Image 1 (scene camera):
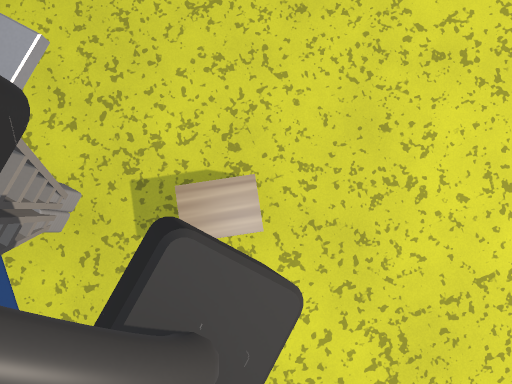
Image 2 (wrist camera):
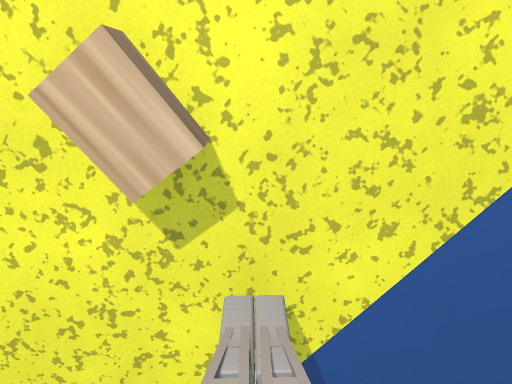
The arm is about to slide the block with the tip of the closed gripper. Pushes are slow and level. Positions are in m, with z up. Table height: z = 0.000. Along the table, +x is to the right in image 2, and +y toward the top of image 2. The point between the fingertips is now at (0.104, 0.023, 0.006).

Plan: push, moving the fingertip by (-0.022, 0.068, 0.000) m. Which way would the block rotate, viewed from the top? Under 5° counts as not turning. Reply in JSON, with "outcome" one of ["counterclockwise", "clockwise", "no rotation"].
{"outcome": "counterclockwise"}
